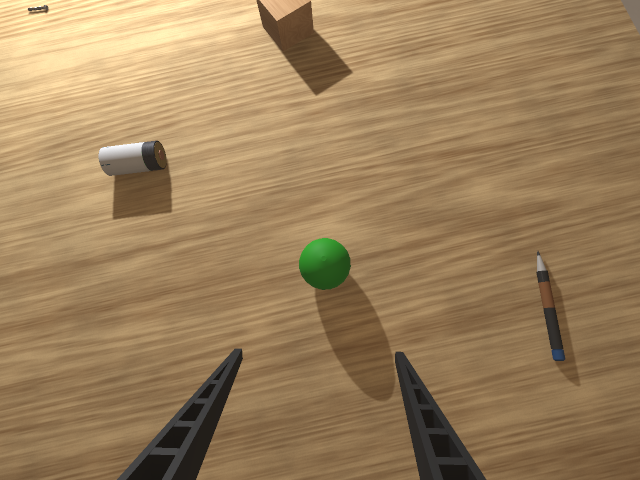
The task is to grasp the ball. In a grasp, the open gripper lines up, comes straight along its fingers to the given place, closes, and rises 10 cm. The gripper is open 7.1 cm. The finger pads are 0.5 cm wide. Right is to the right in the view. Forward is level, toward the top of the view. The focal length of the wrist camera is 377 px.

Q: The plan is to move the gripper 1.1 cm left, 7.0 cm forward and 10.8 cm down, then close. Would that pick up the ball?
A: Yes.

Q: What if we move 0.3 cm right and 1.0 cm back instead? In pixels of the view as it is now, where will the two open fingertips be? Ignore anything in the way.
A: (248, 375) and (403, 378)

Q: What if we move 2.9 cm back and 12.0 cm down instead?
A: (279, 387) and (374, 389)

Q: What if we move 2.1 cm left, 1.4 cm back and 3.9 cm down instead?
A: (221, 376) and (348, 379)

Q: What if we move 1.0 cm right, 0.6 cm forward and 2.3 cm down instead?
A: (271, 340) and (407, 342)
